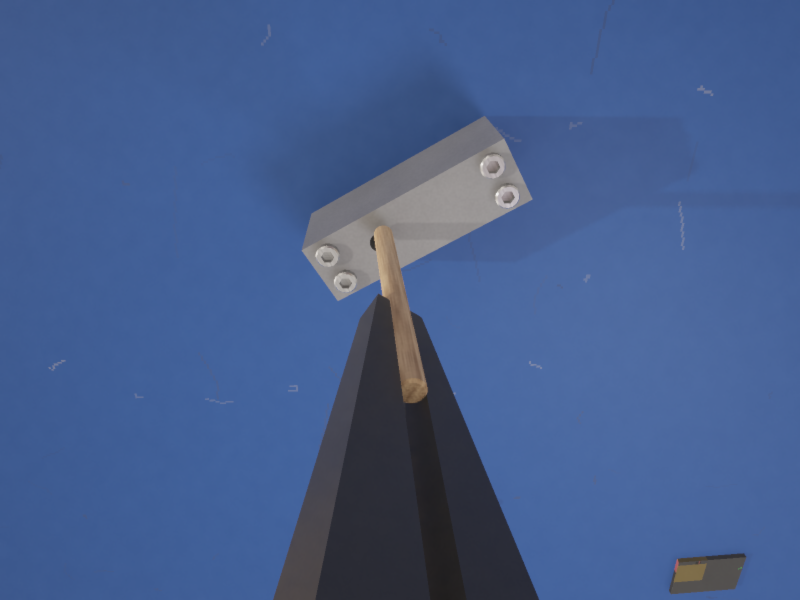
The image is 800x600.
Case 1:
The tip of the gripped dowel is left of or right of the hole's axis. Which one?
Right
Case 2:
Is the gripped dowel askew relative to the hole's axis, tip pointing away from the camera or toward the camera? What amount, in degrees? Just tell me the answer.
1° away
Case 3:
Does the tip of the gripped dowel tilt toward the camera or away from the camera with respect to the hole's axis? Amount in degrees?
1° away
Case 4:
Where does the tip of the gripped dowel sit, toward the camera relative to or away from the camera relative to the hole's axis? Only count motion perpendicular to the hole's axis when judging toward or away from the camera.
Toward
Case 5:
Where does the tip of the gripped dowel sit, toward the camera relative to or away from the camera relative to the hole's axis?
Toward
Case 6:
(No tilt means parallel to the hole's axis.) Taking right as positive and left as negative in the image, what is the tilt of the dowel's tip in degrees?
-3°
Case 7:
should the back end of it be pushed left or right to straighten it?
left
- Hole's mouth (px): (379,242)
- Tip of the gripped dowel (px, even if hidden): (383,233)
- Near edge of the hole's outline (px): (379,233)
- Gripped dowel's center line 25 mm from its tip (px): (390,274)
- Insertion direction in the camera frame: [-0.04, -0.47, 0.88]
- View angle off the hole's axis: 24°
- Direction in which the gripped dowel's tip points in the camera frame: [-0.09, -0.45, 0.89]
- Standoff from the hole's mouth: 2 mm
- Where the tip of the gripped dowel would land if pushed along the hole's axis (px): (383,231)
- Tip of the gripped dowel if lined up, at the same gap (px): (379,245)
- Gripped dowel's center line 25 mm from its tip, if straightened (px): (384,276)
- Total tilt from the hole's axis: 3°
